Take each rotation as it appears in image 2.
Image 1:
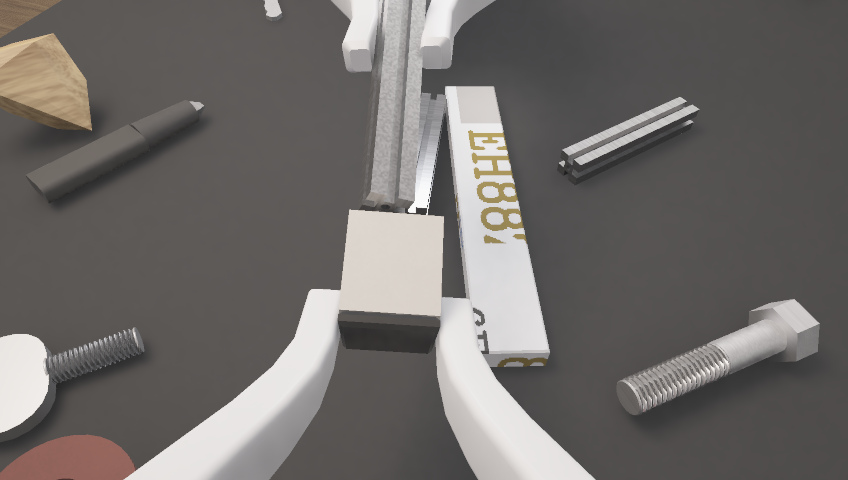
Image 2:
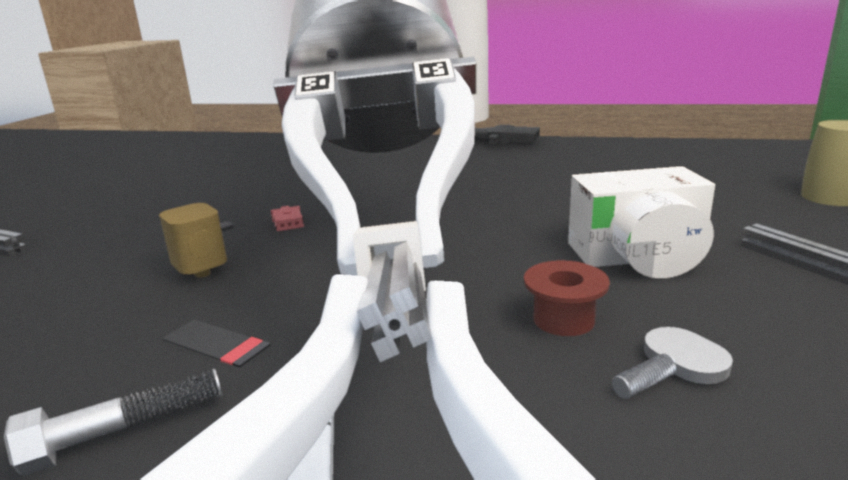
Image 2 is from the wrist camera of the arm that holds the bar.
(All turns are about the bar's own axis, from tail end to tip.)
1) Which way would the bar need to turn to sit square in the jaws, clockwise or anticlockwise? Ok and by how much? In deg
28.2 deg clockwise
